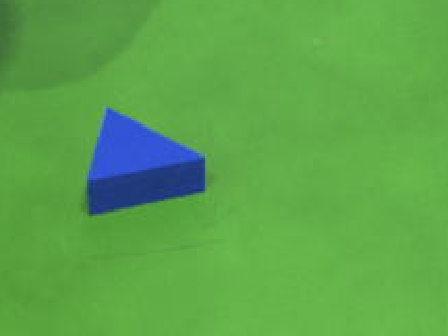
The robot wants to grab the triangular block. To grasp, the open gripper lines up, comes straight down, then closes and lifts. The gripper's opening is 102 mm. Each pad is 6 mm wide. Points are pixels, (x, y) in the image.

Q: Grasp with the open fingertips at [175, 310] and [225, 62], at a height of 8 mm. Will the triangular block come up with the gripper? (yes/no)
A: yes
